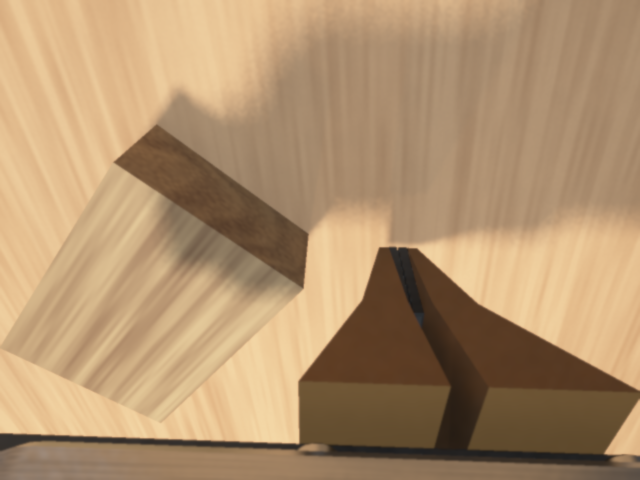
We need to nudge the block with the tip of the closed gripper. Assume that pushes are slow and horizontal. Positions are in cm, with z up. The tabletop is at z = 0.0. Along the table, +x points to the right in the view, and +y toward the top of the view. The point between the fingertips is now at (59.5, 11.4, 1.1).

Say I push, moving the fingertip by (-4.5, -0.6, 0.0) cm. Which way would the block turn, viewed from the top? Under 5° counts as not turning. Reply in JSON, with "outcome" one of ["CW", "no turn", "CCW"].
{"outcome": "CCW"}
